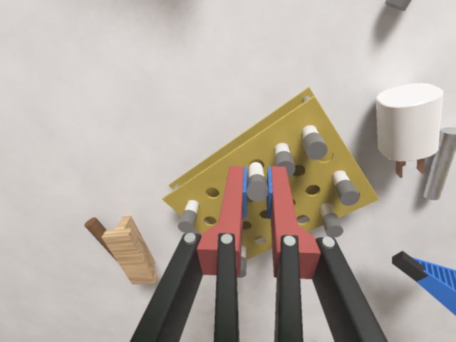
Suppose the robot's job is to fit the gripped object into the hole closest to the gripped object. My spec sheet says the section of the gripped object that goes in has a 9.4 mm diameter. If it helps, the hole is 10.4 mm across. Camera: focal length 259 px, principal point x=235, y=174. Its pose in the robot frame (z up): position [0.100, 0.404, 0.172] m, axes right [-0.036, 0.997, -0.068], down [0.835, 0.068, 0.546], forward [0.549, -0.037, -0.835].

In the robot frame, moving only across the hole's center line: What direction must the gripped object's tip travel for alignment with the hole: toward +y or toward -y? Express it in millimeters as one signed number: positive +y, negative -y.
0.6
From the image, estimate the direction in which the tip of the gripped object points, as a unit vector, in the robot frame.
[0.27, 0.00, -0.96]
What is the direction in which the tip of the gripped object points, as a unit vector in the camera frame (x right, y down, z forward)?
[0.05, -0.30, 0.95]
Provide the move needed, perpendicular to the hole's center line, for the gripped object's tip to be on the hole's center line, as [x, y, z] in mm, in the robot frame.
[-0.2, 0.6, 0.0]
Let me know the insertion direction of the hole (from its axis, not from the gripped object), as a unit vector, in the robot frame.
[0.00, 0.00, -1.00]
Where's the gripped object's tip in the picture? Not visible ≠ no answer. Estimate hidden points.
x=255, y=168
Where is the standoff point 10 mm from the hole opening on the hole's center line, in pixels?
x=256, y=173
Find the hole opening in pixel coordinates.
x=256, y=165
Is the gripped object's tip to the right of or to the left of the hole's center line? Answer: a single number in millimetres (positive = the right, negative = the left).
-0.6
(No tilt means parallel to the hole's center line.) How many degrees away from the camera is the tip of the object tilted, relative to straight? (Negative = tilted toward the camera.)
16°
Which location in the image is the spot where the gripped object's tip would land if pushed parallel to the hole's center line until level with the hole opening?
x=255, y=165
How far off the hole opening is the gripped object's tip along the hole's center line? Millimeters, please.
3.8 mm
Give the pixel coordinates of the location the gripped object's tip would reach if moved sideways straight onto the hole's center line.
x=256, y=168
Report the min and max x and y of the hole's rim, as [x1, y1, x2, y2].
[249, 159, 264, 172]
